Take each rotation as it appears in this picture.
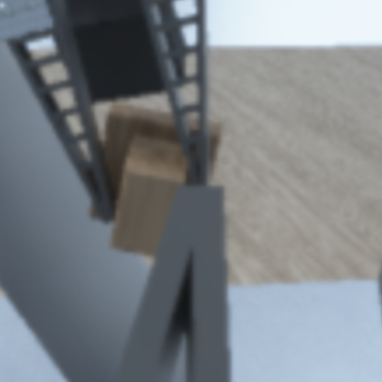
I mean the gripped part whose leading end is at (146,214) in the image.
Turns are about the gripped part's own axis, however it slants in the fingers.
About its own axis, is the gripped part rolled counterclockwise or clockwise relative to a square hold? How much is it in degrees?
Clockwise, 27°

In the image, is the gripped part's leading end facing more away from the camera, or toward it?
Toward

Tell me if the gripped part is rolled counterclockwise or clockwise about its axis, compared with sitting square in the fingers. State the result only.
Clockwise
